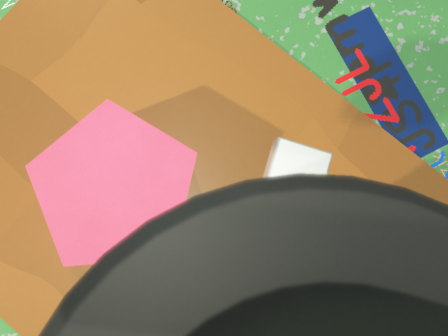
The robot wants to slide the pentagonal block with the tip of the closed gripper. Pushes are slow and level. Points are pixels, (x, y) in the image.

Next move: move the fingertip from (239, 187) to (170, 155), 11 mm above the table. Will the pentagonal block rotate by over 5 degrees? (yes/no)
yes

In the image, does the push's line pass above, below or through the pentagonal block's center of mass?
Above it

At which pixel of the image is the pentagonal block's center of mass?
(117, 190)
